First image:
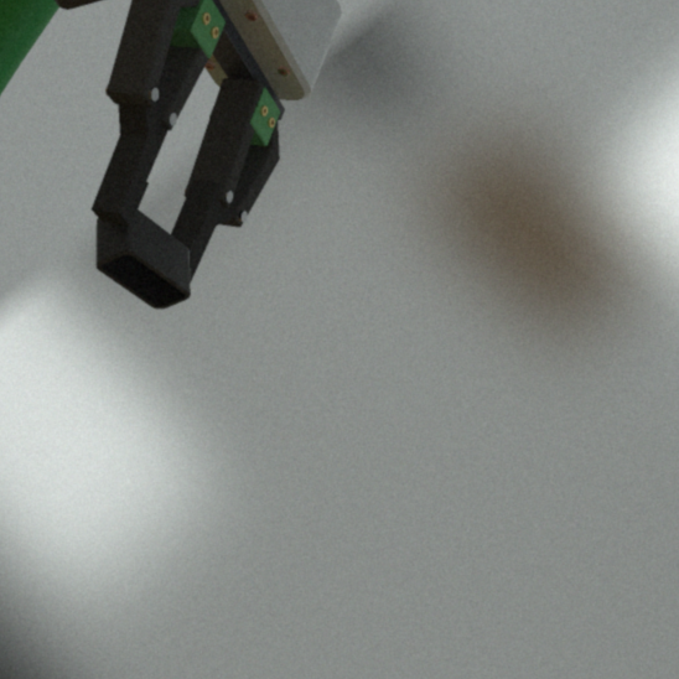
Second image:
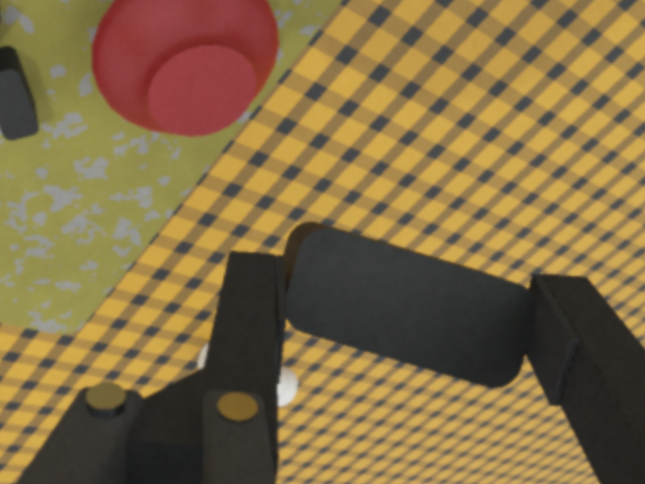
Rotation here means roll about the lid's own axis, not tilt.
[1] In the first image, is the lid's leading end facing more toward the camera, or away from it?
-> toward
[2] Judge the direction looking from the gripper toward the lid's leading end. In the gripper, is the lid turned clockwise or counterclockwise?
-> clockwise
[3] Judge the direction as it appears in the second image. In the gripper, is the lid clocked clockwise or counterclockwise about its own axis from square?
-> clockwise
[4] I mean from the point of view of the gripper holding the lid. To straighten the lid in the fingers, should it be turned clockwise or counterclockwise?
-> counterclockwise
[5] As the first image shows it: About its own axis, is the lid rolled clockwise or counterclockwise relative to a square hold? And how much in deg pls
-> counterclockwise, 12°
